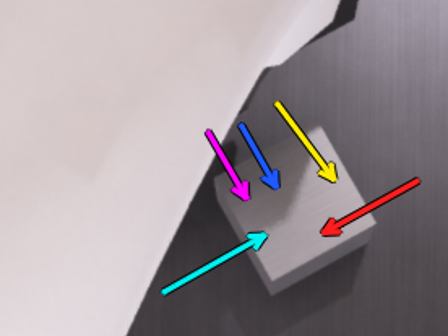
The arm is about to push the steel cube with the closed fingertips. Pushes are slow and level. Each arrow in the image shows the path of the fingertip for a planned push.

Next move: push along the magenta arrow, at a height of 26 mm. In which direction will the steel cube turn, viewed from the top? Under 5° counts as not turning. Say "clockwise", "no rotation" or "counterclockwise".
counterclockwise
